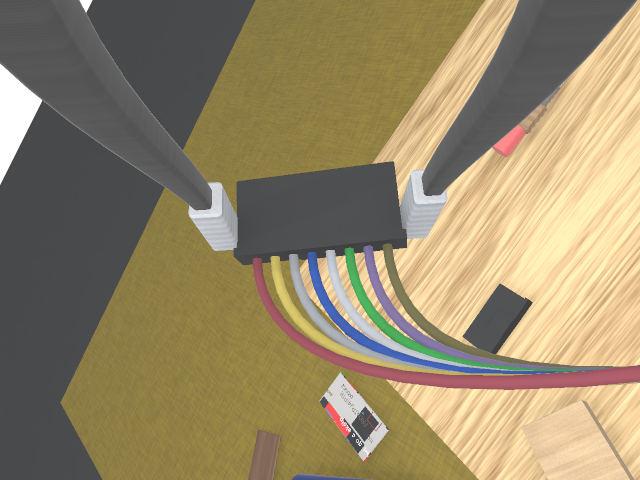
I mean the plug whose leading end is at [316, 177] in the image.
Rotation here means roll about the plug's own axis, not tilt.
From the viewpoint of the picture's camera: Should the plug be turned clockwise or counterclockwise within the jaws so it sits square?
Clockwise

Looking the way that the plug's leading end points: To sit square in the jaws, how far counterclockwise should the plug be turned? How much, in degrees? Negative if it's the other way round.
-8

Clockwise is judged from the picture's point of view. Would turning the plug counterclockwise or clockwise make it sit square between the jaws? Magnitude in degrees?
Clockwise, 8 degrees

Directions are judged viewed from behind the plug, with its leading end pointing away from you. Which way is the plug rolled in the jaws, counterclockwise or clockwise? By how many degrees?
Counterclockwise, 8 degrees
